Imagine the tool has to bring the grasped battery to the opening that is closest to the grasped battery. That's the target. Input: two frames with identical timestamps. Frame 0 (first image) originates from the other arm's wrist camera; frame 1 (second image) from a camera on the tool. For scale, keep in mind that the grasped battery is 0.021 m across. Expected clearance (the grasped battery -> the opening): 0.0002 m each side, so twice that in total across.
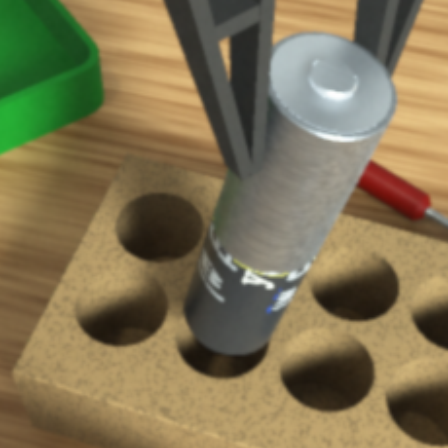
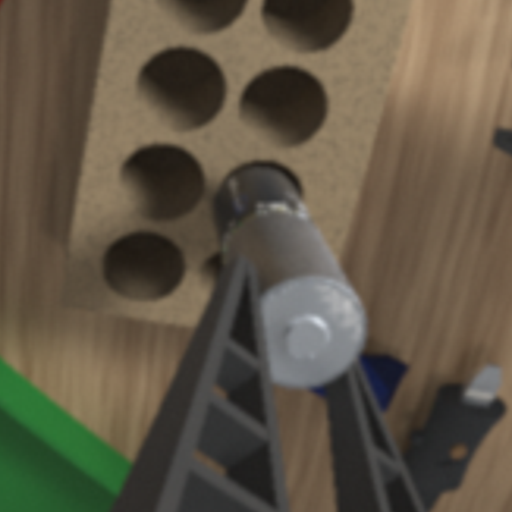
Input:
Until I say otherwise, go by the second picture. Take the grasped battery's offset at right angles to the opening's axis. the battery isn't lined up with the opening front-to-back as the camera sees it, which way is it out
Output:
forward, toward the camera

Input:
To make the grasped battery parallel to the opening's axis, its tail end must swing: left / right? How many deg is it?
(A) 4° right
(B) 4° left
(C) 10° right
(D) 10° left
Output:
B

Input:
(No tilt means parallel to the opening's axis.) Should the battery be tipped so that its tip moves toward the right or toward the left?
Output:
Its tip should move toward the right.

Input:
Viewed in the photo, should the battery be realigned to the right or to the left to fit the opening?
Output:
Right

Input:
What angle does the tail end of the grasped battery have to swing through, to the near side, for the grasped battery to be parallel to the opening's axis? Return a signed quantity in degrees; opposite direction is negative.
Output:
-10
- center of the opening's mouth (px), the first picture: (222, 337)
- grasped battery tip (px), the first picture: (230, 313)
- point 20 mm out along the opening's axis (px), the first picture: (225, 287)
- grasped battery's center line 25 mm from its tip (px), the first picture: (257, 250)
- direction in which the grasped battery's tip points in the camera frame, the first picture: [-0.22, 0.43, 0.88]
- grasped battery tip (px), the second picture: (255, 209)
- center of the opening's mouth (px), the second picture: (260, 198)
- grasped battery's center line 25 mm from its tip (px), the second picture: (269, 244)
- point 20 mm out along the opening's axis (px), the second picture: (268, 240)
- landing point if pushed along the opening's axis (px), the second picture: (252, 194)
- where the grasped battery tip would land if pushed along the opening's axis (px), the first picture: (229, 330)
